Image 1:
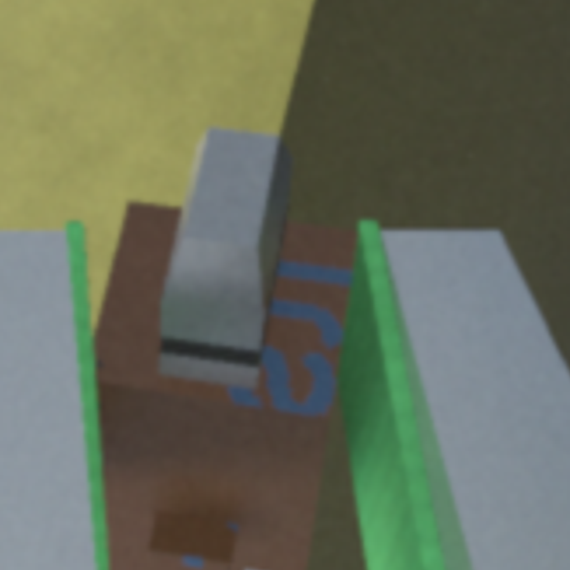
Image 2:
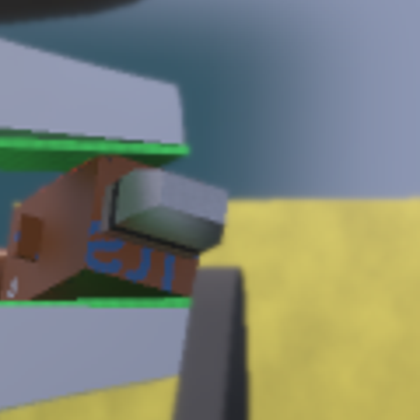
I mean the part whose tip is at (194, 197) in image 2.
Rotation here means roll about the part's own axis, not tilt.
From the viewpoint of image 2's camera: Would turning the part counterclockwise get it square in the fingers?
Yes
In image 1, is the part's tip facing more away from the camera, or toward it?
Toward
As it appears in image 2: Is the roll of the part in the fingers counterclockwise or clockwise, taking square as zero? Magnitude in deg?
Clockwise, 15°
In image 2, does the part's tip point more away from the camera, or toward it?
Toward
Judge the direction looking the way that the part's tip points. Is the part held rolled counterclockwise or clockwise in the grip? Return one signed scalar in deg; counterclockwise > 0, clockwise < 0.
15
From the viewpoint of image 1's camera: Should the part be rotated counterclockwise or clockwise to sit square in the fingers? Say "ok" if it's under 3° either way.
Counterclockwise
